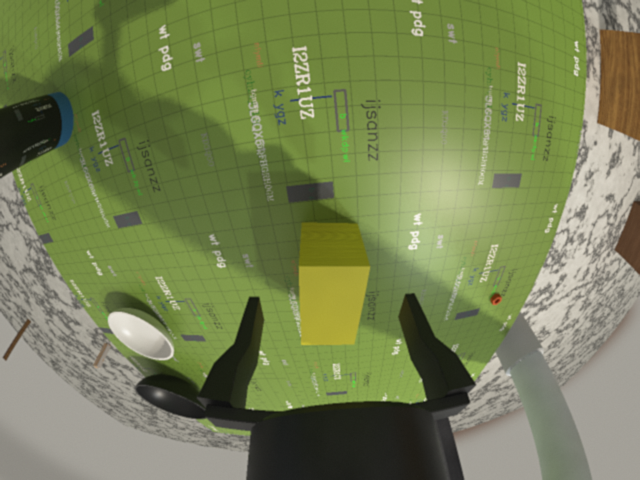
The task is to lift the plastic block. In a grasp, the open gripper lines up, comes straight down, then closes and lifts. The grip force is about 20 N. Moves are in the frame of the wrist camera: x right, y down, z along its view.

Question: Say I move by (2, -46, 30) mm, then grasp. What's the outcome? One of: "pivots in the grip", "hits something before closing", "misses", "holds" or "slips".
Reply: misses

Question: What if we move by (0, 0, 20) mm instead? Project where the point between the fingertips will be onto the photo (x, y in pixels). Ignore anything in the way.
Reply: (331, 300)

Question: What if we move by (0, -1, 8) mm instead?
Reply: (332, 303)

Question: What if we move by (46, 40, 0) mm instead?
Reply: (407, 369)

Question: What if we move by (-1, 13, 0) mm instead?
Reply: (330, 331)
